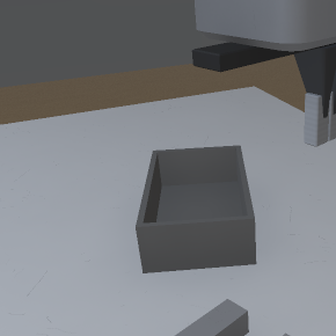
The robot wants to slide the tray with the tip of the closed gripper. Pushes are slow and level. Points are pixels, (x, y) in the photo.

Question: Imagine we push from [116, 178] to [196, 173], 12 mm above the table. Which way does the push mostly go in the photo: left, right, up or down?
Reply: right

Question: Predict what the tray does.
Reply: It slides, and turns clockwise by about 25° (seen from above).
